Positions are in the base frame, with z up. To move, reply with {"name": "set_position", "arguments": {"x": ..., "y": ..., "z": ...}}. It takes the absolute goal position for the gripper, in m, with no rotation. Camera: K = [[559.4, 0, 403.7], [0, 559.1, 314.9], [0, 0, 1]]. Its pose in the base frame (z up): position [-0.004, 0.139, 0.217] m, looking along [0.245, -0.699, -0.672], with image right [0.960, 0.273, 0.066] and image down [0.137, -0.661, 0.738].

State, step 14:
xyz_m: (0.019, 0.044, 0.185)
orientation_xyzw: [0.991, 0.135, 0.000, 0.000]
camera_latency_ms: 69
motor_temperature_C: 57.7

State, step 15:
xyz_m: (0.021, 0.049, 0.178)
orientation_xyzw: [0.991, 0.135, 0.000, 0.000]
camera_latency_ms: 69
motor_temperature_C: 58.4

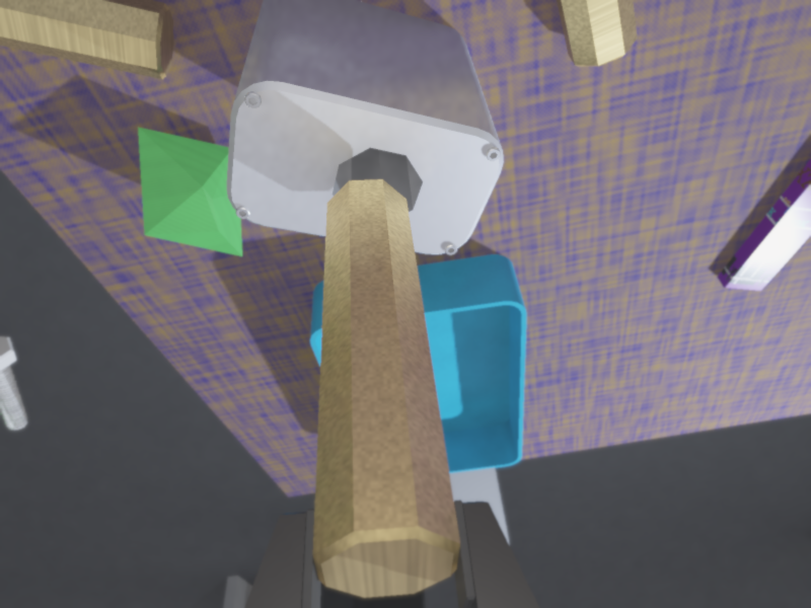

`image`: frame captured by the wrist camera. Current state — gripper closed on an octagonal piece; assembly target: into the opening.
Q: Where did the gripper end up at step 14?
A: (0.019, 0.044, 0.185)
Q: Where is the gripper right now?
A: (0.021, 0.049, 0.178)
